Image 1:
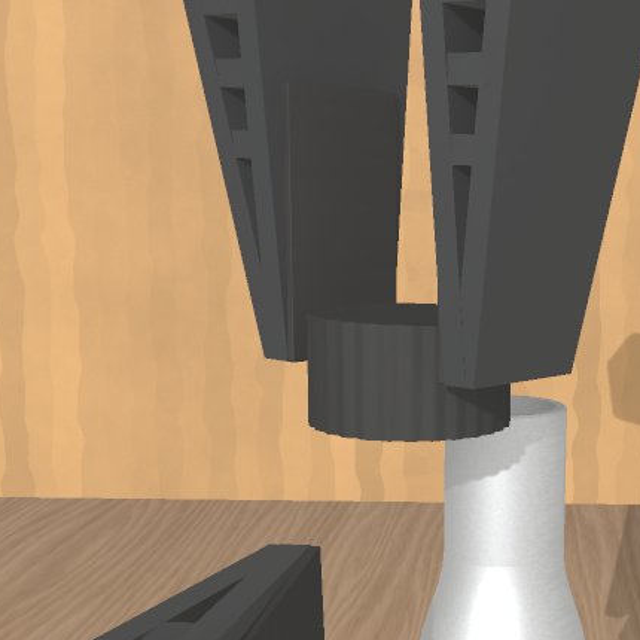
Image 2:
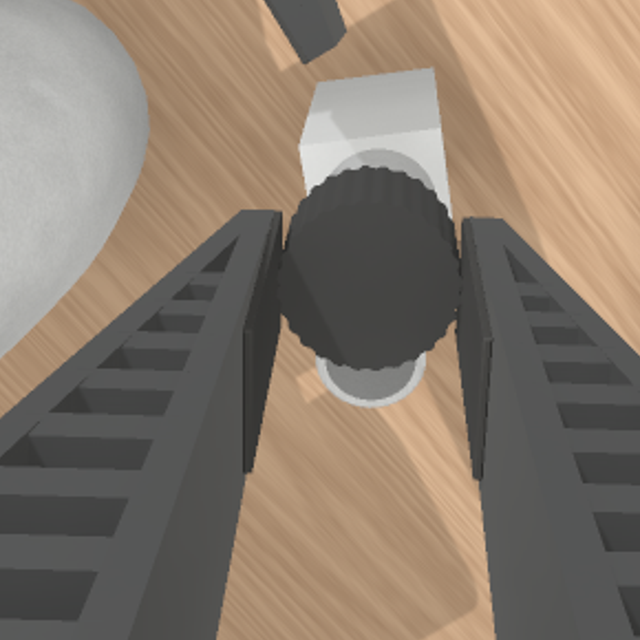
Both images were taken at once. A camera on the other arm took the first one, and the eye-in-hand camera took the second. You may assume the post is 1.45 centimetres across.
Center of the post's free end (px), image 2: (370, 360)
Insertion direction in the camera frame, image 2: [0.00, -0.28, 0.96]
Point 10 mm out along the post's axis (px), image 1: (507, 322)
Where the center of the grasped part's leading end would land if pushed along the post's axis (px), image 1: (410, 423)
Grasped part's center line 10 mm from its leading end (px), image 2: (369, 280)
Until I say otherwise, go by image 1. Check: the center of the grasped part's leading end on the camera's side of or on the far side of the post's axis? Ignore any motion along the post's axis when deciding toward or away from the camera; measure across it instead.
Camera's side
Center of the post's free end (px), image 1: (506, 404)
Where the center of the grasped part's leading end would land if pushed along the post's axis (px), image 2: (372, 245)
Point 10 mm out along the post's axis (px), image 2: (368, 401)
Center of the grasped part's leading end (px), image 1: (410, 422)
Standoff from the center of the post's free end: 0.1 mm
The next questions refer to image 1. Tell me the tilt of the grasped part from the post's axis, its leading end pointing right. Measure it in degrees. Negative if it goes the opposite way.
0
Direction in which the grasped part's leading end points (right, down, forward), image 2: [0.00, -0.28, 0.96]
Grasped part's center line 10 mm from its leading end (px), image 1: (410, 331)
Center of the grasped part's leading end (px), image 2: (372, 246)
